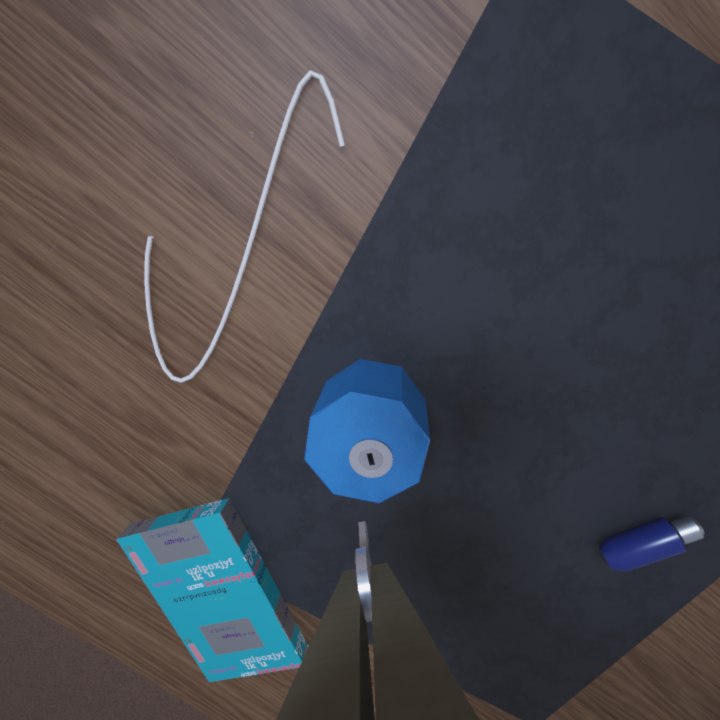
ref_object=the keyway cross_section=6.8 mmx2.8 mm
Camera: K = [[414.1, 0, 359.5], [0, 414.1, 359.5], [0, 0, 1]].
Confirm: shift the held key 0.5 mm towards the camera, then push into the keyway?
Not yet. Swing the held key's rear end 7° left and 3° away from the camera, pivoting on its leading end. Then make that move, and push it straight in.
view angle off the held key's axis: 39°
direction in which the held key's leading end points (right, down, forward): [-0.04, -0.29, 0.96]
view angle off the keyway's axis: 33°
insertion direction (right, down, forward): [0.10, -0.33, 0.94]
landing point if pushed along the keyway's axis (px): (371, 460)
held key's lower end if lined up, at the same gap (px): (362, 522)
